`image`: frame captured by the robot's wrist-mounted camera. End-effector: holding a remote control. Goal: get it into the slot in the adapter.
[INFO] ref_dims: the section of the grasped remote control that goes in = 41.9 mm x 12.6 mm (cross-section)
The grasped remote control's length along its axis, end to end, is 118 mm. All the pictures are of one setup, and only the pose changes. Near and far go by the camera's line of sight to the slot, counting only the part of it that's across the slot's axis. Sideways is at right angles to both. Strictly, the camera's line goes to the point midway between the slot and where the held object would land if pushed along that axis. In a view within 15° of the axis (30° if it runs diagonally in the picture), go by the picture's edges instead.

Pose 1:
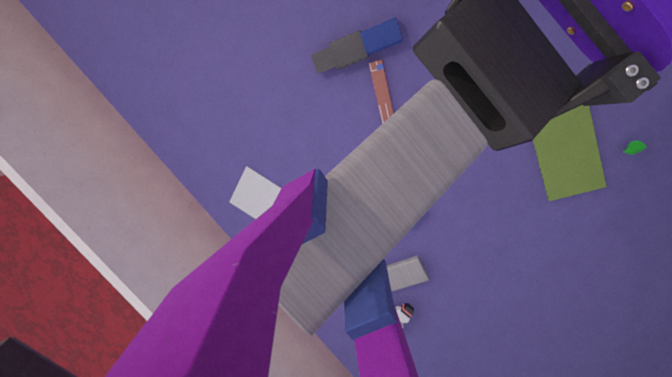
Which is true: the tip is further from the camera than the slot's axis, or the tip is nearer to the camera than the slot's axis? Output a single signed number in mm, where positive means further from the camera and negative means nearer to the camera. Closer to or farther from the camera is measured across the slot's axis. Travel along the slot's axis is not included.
-2
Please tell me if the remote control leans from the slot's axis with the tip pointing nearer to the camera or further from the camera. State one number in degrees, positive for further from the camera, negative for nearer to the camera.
1
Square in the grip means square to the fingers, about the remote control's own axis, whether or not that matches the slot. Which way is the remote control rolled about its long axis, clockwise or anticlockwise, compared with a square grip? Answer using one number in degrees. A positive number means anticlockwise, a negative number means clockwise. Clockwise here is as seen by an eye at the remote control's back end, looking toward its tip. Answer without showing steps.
17
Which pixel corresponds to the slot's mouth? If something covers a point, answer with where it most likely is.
(473, 97)

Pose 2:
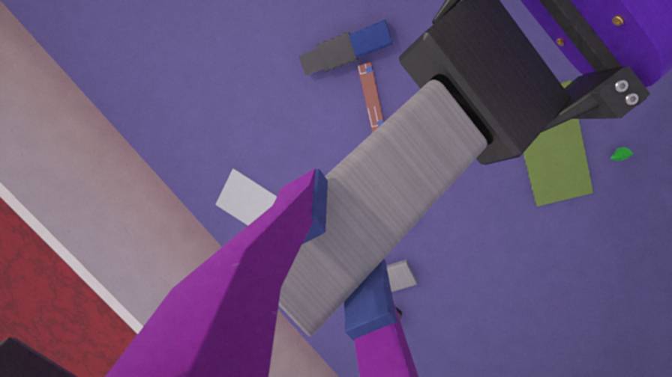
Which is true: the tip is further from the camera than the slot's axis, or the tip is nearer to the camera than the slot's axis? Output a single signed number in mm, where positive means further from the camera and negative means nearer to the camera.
0
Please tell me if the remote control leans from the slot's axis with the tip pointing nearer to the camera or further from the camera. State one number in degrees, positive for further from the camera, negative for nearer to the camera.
0
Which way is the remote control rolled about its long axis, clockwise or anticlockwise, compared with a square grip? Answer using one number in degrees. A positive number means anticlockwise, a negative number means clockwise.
18
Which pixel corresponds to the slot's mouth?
(461, 111)

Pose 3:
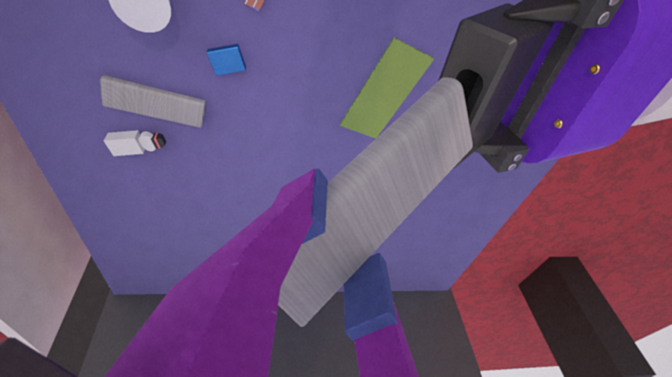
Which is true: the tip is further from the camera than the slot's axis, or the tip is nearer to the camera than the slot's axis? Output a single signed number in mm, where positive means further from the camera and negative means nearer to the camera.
-4
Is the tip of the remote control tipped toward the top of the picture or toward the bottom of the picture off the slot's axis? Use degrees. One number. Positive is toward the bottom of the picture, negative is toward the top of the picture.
-9
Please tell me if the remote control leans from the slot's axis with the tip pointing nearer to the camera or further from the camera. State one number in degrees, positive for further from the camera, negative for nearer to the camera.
-18
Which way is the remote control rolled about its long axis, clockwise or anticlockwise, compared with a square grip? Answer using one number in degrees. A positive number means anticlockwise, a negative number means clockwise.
-16
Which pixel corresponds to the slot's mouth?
(456, 111)

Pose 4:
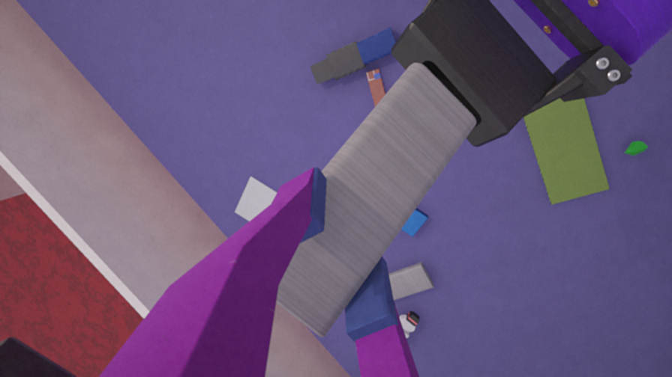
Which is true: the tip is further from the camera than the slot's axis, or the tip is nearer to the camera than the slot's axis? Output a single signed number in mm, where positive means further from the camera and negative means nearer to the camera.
-12
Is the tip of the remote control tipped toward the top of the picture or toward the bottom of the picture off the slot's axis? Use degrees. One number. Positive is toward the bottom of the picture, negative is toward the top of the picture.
-8
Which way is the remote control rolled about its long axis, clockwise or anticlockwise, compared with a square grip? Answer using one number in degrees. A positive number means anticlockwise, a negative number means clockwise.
17
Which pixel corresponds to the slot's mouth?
(449, 94)

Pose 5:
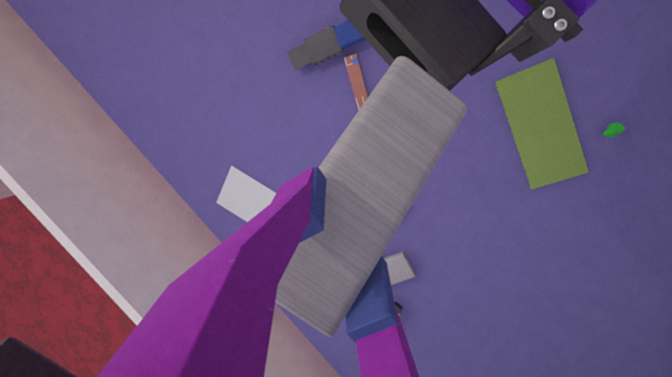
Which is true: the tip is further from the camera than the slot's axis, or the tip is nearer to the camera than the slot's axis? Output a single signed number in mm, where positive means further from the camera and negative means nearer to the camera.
-12
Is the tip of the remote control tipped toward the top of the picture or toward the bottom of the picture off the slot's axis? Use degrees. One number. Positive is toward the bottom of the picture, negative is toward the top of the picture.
-12
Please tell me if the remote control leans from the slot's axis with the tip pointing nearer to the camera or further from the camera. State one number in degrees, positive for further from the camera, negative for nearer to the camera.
0
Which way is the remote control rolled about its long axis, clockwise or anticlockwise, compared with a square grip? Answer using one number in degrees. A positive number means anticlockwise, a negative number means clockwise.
22
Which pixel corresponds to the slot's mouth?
(396, 48)

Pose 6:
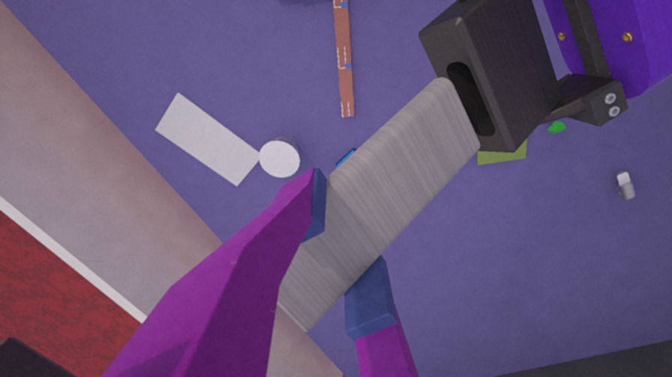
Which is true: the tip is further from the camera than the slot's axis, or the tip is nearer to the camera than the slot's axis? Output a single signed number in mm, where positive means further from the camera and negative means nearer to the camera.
0
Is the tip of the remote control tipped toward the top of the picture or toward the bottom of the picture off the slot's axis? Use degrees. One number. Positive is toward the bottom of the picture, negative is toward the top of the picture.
0
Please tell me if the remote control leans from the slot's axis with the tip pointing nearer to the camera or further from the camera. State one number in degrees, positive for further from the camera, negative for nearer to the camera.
0
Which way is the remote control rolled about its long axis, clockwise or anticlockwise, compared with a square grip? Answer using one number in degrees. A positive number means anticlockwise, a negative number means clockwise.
0
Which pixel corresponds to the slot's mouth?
(471, 101)

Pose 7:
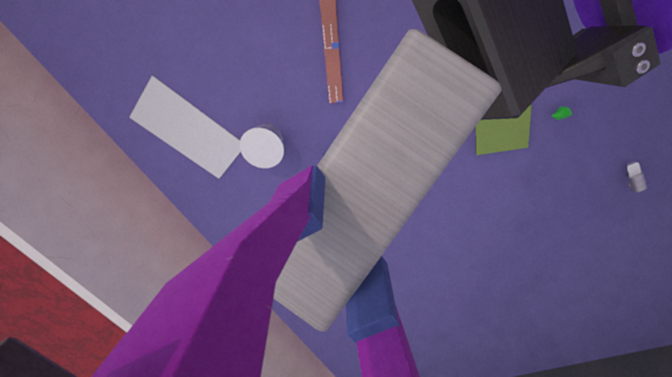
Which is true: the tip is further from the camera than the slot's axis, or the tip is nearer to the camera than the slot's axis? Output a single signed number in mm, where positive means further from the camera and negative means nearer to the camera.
0
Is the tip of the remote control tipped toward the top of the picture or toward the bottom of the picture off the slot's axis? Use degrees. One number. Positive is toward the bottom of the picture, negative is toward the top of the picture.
-13
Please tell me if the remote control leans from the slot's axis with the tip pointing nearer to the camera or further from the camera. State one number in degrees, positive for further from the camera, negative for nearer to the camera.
-23
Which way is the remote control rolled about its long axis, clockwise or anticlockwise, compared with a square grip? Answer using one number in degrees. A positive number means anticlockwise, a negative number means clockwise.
26
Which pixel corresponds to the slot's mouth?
(464, 51)

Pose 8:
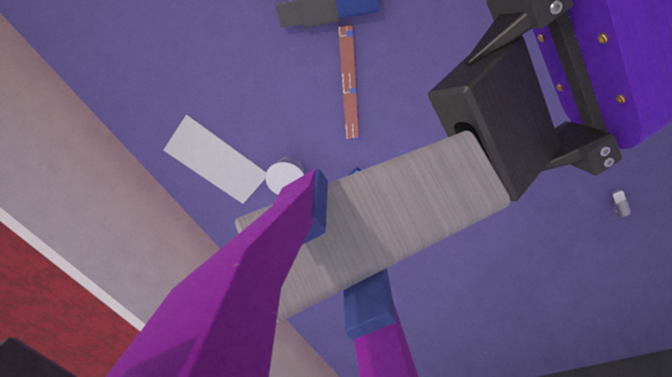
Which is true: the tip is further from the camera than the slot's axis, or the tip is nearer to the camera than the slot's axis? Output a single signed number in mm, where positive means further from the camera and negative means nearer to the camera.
-8
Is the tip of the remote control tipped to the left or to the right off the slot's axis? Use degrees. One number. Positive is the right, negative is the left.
19
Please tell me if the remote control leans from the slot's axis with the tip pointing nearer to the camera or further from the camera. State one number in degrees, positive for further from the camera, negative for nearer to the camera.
9
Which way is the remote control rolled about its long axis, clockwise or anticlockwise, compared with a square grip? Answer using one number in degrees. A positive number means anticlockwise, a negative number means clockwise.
31
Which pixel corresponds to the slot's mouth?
(476, 155)
